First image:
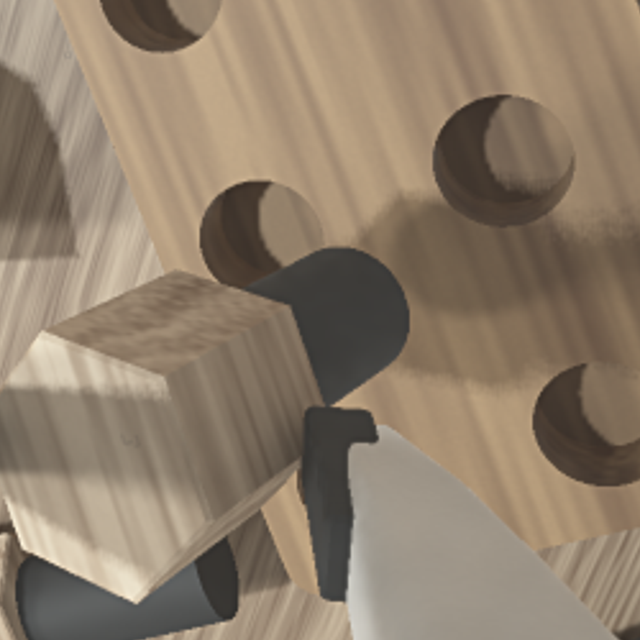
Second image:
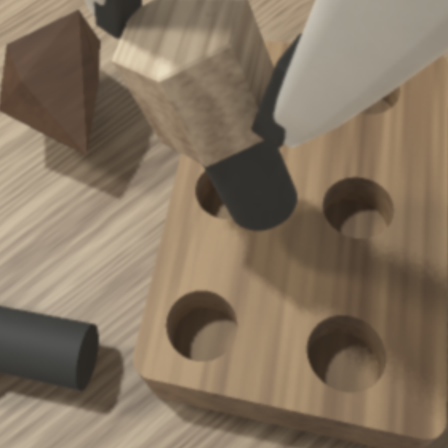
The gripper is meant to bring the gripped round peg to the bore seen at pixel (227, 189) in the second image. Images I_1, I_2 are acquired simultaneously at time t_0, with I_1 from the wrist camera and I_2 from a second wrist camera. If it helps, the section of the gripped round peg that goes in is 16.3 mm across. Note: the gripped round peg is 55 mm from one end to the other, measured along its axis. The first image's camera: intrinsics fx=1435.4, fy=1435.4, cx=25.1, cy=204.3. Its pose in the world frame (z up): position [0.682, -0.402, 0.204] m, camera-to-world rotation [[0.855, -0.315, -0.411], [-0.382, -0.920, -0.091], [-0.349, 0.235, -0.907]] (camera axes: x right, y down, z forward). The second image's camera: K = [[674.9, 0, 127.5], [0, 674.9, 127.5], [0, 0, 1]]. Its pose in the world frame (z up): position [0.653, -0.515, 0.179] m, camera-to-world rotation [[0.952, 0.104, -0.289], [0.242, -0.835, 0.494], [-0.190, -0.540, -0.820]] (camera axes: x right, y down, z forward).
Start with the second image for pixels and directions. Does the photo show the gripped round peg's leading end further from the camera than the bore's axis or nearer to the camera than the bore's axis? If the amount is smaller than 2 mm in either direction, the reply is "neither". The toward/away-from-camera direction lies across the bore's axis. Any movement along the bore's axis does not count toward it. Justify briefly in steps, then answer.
The second image: tip at [262, 201], bore at [227, 189]
The first image: tip at [345, 311], bore at [260, 241]
Let g be the gap along the axis, d the offset away from the second image's camera, and s the offset to the right in the second image
s ≈ 8.2 mm
In the second image it looks -3.7 mm out along the axis: 0.47 g + 0.88 d - 0.04 s = -3.7
In the first image it looks 13.2 mm across the axis (right is positive): -0.95 d + 0.31 s = 13.2
Solving: g = 13.8 mm, d = -11.2 mm
Answer: nearer
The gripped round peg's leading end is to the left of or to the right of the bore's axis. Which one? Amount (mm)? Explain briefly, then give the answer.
Tip at [262, 201], bore at [227, 189]
Gap along the axis ≈ 14.2 mm
Pushed straight in, it lands at [264, 226]
Its miss has a component of 32.6 px to the right
Scale that way ≈ 3.98 px/mm
Offset = 32.6 / 3.98 = 8.2 mm
Answer: 8.2 mm right
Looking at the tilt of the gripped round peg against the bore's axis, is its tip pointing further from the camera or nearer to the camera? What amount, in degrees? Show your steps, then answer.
If it were straight, the gripped round peg would be seen about 27° from end-on
It's seen about 38° from end-on
Its back end leans 38 - 27 = 11° further from the camera, so its tip points nearer to the camera
Answer: 11° nearer
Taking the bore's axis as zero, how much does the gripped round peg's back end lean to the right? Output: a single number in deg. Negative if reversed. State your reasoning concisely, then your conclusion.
Tip at [262, 201]
50 mm back along its center line: [186, 46]
If it were straight, that would be at [254, 69]
The difference has a component of 65.3 px to the left
At about 5.7 px/mm, that's 65.3 / 5.7 = 11.5 mm
Its back end leans asin(11.5 / 50) = 13° that way, so its tip points to the right
Answer: -13
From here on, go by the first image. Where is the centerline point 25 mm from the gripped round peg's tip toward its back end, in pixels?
[245, 372]
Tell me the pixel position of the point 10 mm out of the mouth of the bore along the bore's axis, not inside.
[245, 261]
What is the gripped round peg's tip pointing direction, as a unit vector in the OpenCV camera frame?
[0.60, -0.21, 0.77]
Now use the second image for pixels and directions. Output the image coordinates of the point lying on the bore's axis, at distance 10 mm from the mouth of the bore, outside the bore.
[224, 171]
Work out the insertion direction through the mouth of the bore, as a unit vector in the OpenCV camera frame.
[0.19, 0.54, 0.82]
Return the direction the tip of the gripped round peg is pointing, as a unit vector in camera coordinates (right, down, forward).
[0.41, 0.64, 0.65]
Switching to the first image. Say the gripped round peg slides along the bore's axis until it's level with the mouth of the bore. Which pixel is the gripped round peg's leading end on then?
[361, 278]
